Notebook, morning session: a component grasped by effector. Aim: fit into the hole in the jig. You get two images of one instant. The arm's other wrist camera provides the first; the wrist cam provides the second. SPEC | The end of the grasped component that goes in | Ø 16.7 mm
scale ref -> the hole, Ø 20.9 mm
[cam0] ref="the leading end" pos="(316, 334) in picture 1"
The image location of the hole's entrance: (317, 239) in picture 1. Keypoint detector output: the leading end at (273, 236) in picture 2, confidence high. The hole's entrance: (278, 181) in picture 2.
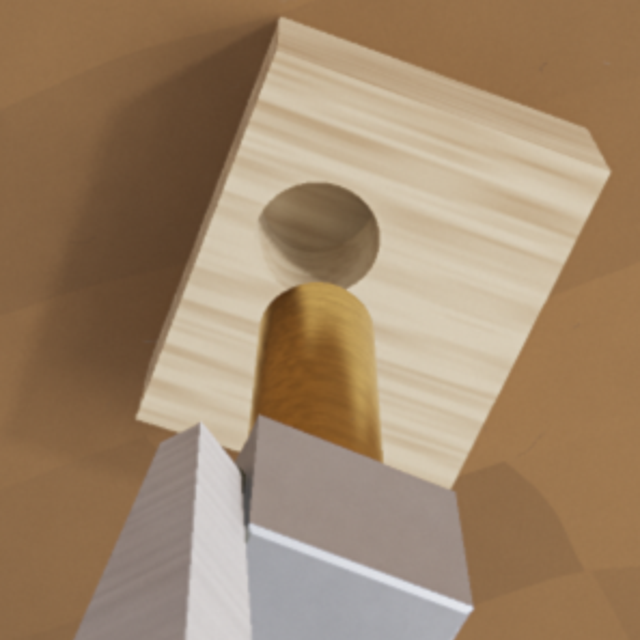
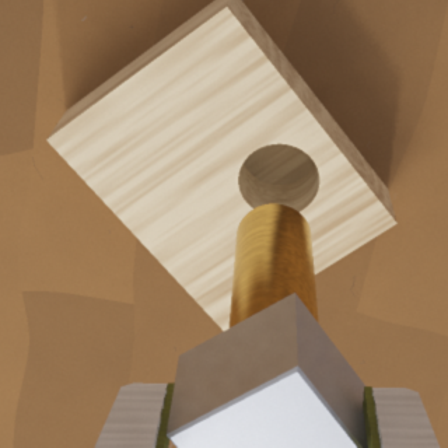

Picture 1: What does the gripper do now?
It's lined up and straight, so push it straight in.
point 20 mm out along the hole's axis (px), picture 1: (316, 298)
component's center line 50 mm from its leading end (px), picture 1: (312, 568)
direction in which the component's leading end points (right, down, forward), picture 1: [0.00, -0.36, 0.93]
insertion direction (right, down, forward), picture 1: [0.00, -0.37, 0.93]
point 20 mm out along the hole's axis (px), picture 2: (278, 219)
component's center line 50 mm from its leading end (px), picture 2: (273, 394)
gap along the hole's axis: 28.6 mm
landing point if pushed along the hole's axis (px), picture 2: (274, 179)
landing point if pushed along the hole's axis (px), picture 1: (317, 246)
